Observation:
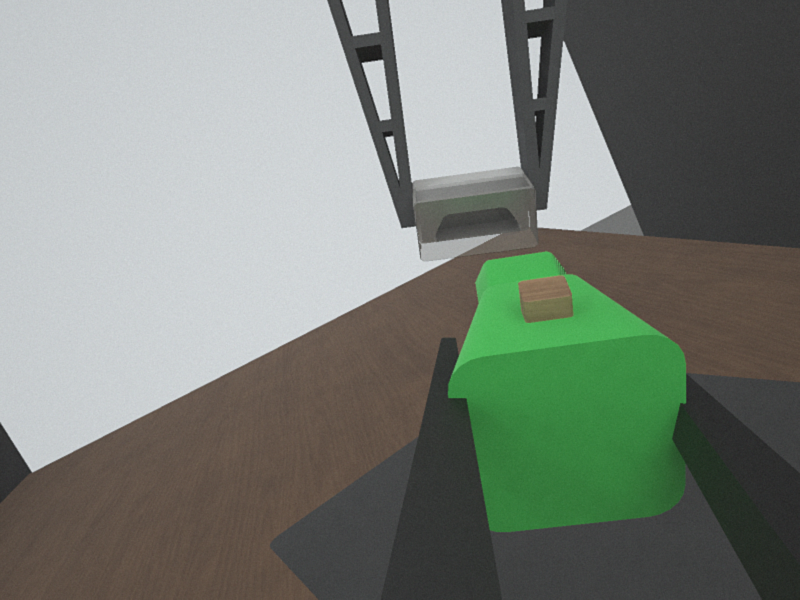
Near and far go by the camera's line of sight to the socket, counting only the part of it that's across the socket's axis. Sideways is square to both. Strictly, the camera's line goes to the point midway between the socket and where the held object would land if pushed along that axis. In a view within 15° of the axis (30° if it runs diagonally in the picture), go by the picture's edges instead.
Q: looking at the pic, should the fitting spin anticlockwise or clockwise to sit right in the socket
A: clockwise
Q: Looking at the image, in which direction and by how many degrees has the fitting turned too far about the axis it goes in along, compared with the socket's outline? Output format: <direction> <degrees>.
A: counterclockwise 2
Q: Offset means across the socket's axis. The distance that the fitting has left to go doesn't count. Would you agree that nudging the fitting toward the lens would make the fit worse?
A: No
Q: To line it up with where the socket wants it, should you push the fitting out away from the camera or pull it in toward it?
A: Pull in
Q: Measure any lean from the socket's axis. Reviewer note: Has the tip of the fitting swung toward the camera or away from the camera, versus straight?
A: The tip has swung 2° toward the camera.
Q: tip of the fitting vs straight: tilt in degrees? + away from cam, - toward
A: -2°
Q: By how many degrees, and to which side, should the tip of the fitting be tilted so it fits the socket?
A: 3° to the left
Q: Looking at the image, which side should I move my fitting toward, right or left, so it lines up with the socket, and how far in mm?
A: Left, 6 mm
